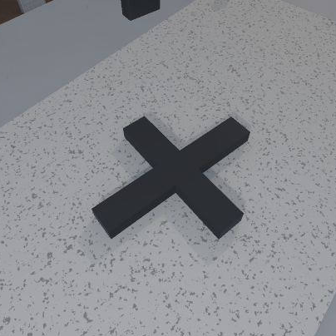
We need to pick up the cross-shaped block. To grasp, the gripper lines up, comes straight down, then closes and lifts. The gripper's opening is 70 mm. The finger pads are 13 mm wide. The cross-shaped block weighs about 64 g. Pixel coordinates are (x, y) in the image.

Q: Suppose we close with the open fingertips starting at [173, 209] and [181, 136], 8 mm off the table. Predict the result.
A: It's held firmly, and lifts cleanly.
